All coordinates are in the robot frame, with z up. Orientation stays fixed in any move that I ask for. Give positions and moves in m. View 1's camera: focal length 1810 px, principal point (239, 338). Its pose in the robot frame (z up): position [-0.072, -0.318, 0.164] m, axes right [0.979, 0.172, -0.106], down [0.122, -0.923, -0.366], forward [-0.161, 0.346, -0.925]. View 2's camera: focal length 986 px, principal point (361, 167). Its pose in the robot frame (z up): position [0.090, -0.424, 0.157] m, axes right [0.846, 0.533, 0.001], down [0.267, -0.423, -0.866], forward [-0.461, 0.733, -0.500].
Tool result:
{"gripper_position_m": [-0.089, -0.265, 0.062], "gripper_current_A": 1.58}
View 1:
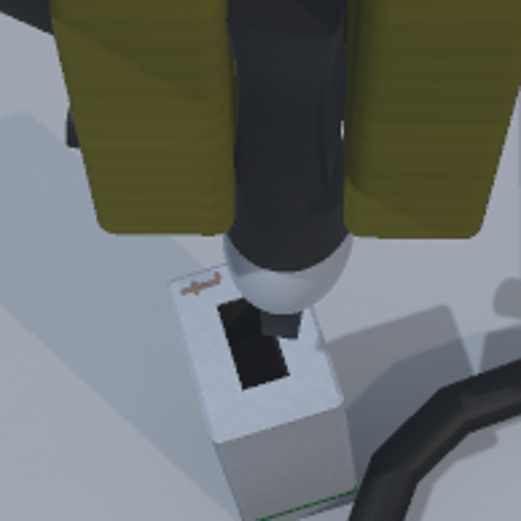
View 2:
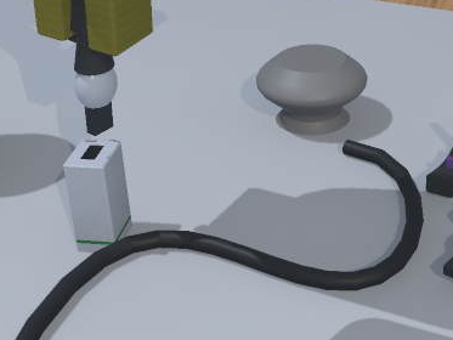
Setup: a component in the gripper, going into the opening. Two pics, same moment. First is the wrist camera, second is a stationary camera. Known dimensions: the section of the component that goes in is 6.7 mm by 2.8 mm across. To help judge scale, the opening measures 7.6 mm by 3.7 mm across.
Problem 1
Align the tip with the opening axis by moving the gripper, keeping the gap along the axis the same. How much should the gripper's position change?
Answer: [-0.003, -0.001, 0.000]
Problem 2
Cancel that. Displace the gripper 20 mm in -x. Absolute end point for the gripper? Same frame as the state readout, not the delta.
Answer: [-0.109, -0.265, 0.062]
